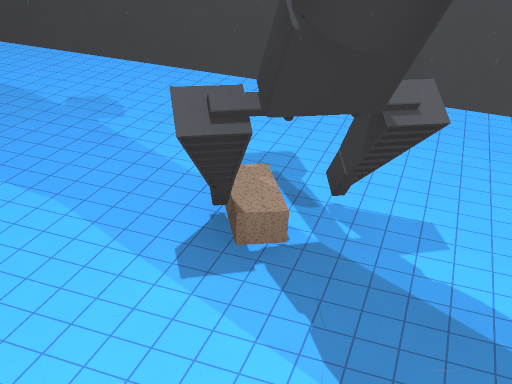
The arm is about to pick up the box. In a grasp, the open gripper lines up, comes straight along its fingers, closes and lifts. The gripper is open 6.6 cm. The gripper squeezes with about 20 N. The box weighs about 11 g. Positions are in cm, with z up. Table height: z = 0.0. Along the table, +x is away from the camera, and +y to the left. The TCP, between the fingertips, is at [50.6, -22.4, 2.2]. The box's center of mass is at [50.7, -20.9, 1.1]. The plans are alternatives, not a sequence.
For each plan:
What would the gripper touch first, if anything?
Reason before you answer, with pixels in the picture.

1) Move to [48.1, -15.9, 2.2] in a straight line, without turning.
Path of the gripper's tip: [278, 187] to [167, 202]
Height above the table: 2.2 cm to 2.2 cm
After 3.4 cm, a finger hits the box at [280, 192].
Answer: The box

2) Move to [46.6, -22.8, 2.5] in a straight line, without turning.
Path of the gripper's tip: [278, 187] to [288, 215]
Height above the table: 2.2 cm to 2.5 cm
Nothing is in the way.
Answer: Nothing

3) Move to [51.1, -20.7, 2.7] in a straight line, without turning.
Path of the gripper's tip: [278, 187] to [252, 175]
Height above the table: 2.2 cm to 2.7 cm
Nothing is in the way.
Answer: Nothing

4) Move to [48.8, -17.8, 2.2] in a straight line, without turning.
Path of the gripper's tip: [278, 187] to [200, 198]
Height above the table: 2.2 cm to 2.2 cm
After 3.4 cm, a finger hits the box at [280, 193].
Answer: The box

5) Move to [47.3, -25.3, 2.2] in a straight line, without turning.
Path of the gripper's tip: [278, 187] to [331, 216]
Height above the table: 2.2 cm to 2.2 cm
After 0.6 cm, a finger hits the box at [234, 203].
Answer: The box
